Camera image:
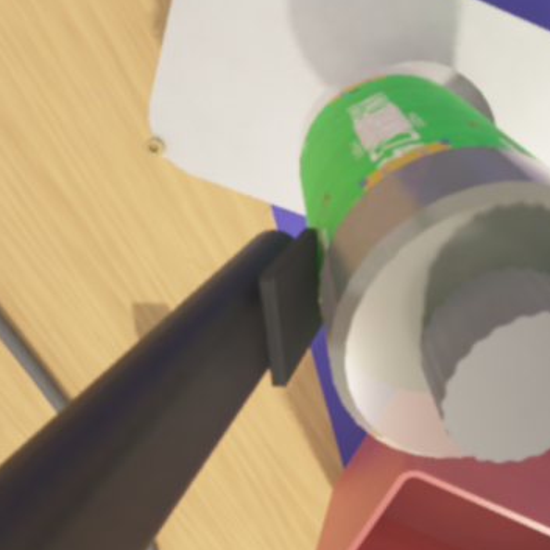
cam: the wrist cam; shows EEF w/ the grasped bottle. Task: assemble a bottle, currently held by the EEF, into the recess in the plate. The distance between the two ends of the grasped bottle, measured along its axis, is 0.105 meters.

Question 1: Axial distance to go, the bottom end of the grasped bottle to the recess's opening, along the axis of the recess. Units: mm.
Hard to tell when looking along the axis: probably 17 to 38 mm. A side view would settle it.
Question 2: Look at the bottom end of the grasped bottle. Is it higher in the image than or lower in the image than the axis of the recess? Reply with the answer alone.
higher
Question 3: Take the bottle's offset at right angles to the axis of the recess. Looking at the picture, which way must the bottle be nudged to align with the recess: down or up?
Down
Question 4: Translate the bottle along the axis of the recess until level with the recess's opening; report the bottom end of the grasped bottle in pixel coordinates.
(399, 129)
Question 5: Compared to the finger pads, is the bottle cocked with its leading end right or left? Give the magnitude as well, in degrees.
left, 22°
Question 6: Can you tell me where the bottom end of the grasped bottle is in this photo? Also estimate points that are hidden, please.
(387, 152)
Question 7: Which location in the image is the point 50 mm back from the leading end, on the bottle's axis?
(430, 224)
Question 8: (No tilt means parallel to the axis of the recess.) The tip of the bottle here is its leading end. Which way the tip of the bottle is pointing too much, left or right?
It points too much to the left.
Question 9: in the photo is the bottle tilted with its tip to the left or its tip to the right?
left
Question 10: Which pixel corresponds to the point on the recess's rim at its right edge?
(497, 139)
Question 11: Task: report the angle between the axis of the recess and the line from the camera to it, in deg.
14°
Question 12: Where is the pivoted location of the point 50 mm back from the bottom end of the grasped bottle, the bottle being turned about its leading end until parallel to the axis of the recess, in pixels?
(356, 213)
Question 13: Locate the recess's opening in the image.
(421, 139)
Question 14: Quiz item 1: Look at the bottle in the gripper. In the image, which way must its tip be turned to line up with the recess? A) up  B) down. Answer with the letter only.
B
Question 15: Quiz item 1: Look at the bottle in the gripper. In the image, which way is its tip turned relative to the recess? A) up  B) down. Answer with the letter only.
A
